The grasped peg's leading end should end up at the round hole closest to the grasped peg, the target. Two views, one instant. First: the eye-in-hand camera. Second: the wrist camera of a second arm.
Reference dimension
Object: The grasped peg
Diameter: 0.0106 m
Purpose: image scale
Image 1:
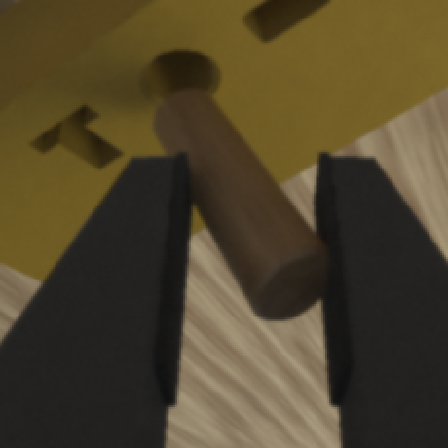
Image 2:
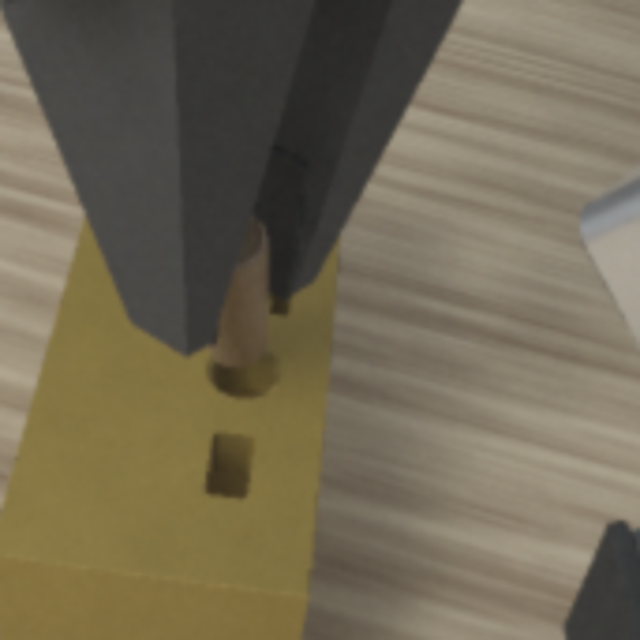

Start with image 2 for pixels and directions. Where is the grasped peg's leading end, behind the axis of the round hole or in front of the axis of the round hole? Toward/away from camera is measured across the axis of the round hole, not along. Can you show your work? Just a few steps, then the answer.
Image 2: leading end at [236, 340], round hole at [243, 370]
Image 1: leading end at [184, 115], round hole at [180, 80]
Let g be the gap along the axis, d the offset away from image 2's camera, and s the offset to the right in image 2
s ≈ -1.7 mm
In image 2 it looks 5.0 mm out along the axis: 0.68 g + 0.73 d = 5.0
In image 1 it looks 0.1 mm across the axis (right is positive): -0.78 d - 0.63 s = 0.1
Solving: g = 6.0 mm, d = 1.2 mm
Answer: behind
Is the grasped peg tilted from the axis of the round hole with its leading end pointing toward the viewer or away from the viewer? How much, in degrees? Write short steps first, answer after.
If it were straight, the grasped peg would be seen about 44° from end-on
It's seen about 25° from end-on
Its back end leans 44 - 25 = 19° toward the viewer, so its leading end points away from the viewer
Answer: 19 deg away
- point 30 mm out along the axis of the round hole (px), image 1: [194, 243]
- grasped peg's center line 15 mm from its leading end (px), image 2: [234, 301]
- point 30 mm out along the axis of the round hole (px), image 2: [255, 240]
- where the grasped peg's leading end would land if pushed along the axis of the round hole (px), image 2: [234, 365]
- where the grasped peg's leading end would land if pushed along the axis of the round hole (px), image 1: [181, 89]
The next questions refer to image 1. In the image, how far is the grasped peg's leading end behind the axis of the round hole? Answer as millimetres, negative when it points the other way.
2.0
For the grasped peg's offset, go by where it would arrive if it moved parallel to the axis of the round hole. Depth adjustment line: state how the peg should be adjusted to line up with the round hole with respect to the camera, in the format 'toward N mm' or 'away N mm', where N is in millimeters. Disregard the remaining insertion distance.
toward 2.0 mm
